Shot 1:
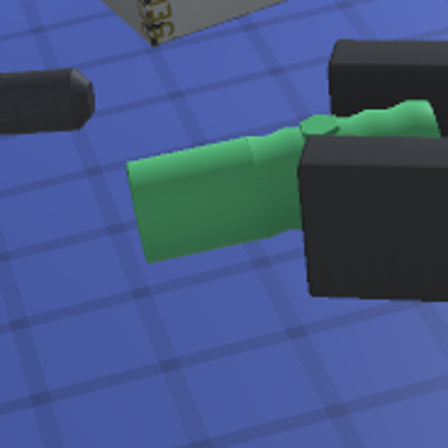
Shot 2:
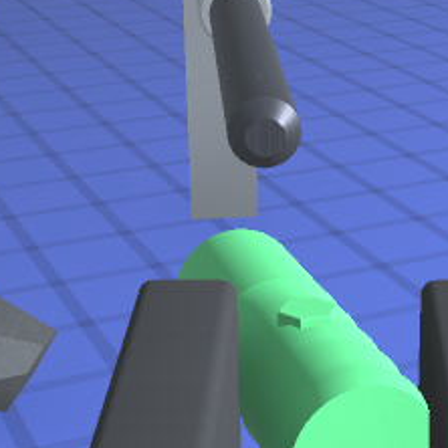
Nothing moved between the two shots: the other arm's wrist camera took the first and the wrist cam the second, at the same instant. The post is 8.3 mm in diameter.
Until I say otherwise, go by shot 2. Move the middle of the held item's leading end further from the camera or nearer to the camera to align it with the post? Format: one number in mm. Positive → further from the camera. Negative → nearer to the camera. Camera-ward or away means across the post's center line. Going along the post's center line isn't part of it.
-15.3
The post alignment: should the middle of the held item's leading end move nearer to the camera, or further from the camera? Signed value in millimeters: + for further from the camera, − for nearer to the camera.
-15.3
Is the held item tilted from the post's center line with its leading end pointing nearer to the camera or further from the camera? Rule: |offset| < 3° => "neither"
neither
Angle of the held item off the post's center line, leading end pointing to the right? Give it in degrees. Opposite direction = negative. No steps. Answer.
-12
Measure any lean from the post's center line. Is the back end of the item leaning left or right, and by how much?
Right, 12°
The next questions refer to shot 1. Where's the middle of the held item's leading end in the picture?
(136, 213)
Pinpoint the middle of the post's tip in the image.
(91, 98)
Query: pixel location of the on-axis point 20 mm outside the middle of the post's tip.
(241, 87)
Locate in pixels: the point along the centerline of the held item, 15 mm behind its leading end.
(245, 190)
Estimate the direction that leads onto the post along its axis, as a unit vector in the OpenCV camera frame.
[-0.99, 0.07, 0.15]
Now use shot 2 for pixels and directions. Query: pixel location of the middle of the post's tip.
(265, 137)
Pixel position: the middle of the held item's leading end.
(235, 288)
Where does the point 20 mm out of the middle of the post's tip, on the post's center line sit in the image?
(280, 199)
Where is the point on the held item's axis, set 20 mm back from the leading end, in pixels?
(289, 358)
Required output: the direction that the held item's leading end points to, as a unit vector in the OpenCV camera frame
[-0.32, -0.27, 0.91]
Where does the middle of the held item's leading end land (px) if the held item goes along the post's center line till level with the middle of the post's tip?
(234, 273)
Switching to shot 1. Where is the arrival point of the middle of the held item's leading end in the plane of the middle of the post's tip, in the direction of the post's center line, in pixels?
(106, 215)
